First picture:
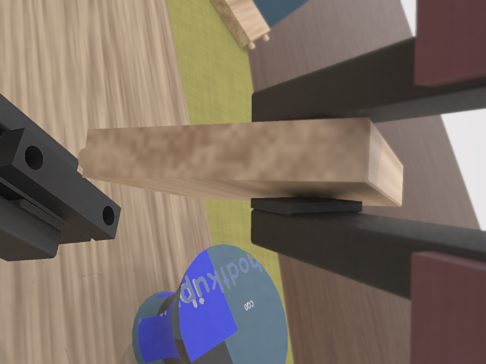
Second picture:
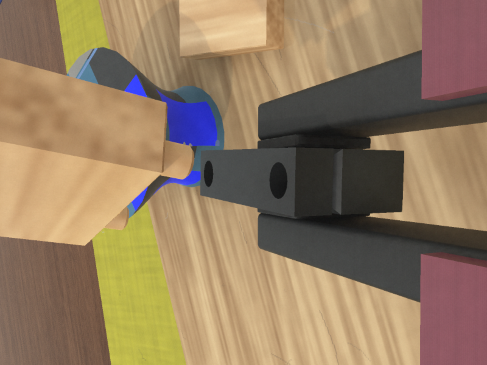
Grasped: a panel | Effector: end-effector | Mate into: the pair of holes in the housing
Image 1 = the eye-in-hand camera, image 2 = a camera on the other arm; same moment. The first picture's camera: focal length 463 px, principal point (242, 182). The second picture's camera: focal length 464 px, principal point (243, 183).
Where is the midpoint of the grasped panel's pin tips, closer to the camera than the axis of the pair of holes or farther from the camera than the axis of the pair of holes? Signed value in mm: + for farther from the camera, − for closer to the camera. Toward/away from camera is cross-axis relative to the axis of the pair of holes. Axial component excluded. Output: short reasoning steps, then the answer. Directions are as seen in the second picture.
The second picture: tip at (152, 194), pair of holes at (237, 176)
The first picture: tip at (129, 169), pair of holes at (75, 189)
Let g be the gap along the axis, d the offset away from the second picture's camera, and s the offset downward in the second picture
s ≈ 3.3 mm
In the second picture it looks 15.5 mm out along the axis: 0.91 g + 0.41 d - 0.01 s = 15.5
In the first picture it looks -3.3 mm across the axis (down is positive): 0.51 d - 0.86 s = -3.3
Solving: g = 17.5 mm, d = -0.9 mm
So: -0.9

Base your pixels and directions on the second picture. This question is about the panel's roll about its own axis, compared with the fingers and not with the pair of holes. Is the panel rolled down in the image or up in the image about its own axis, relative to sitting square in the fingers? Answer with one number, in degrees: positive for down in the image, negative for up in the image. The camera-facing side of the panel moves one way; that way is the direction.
9

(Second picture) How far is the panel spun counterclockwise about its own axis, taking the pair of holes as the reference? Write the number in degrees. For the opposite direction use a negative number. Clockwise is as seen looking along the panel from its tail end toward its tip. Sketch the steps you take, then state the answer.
Across its tip, its midline runs from (151, 208) to (153, 181)
Matched to the pair of holes, that would run from (149, 208) to (155, 181)
So it's rolled about 22° counterclockwise
So: 22

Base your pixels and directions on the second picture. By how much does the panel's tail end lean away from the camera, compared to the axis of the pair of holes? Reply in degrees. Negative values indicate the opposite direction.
-3
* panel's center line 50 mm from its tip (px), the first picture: (310, 170)
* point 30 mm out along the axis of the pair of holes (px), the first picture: (172, 176)
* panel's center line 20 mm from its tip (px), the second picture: (33, 174)
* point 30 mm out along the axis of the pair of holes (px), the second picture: (78, 176)
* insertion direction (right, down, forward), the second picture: [0.91, -0.01, 0.42]
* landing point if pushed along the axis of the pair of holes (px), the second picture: (239, 193)
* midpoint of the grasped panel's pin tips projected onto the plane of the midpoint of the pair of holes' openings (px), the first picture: (75, 177)
